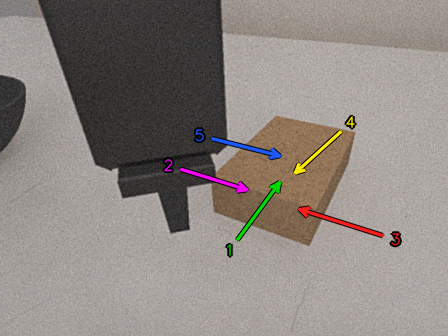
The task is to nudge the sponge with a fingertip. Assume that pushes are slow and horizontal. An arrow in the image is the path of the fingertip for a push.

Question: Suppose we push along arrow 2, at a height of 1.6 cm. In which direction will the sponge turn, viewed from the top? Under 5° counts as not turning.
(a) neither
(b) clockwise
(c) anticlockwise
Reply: c

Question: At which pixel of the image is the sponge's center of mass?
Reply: [289, 169]

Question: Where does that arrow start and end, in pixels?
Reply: From [181, 169] to [246, 189]
